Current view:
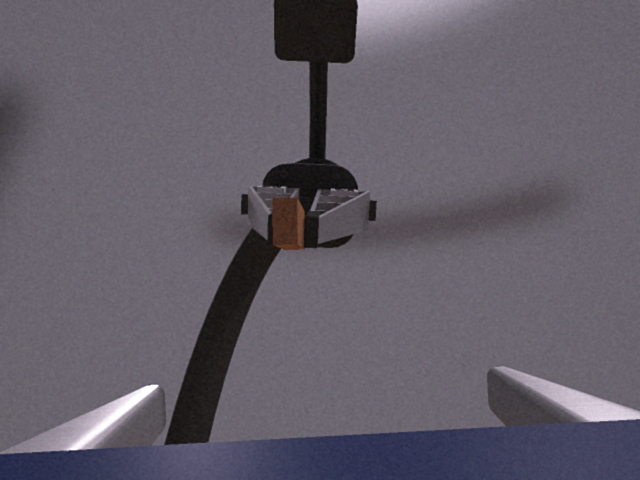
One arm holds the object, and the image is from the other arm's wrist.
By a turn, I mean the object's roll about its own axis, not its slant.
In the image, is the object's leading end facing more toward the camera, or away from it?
Toward
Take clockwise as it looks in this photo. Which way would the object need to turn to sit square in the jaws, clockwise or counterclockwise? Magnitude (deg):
Clockwise, 4 deg
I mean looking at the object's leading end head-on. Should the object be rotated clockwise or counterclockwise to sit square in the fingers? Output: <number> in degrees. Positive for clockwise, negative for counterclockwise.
+4
